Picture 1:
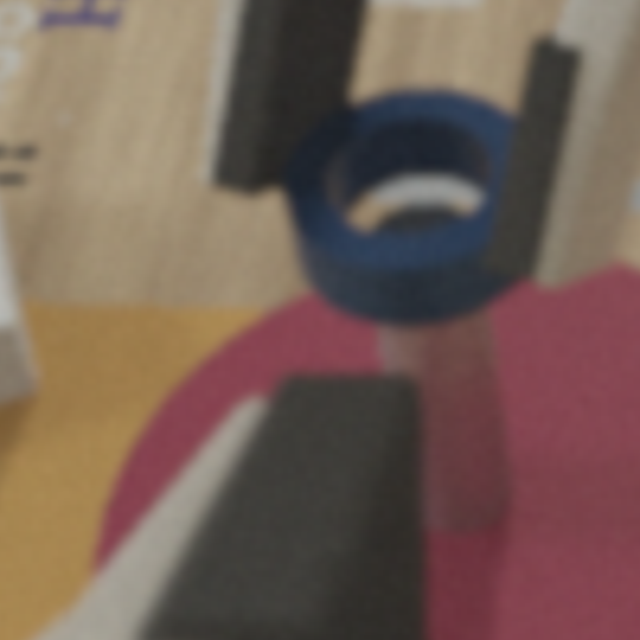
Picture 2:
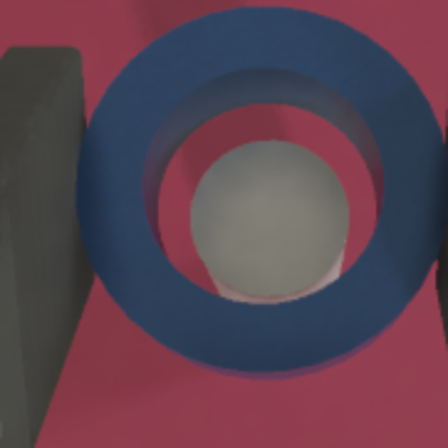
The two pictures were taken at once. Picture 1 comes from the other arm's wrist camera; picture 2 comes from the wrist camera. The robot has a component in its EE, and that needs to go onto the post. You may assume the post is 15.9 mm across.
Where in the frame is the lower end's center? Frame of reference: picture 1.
(419, 235)
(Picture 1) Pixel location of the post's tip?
(421, 242)
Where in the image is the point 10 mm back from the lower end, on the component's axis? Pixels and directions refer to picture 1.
(411, 183)
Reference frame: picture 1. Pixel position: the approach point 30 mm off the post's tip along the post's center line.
(394, 78)
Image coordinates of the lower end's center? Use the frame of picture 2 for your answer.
(266, 208)
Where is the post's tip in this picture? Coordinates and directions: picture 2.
(269, 217)
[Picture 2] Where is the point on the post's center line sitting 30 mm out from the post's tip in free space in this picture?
(258, 142)
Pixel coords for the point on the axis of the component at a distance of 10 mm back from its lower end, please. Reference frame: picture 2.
(263, 187)
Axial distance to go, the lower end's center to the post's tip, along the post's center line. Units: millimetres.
2 mm
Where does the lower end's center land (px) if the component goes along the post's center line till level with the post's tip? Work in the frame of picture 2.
(267, 212)
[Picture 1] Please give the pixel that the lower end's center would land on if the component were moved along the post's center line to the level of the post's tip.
(421, 245)
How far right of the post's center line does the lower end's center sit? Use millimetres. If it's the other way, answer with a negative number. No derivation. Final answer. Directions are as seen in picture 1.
0
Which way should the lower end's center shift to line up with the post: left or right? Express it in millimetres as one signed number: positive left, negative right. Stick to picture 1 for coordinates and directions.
0
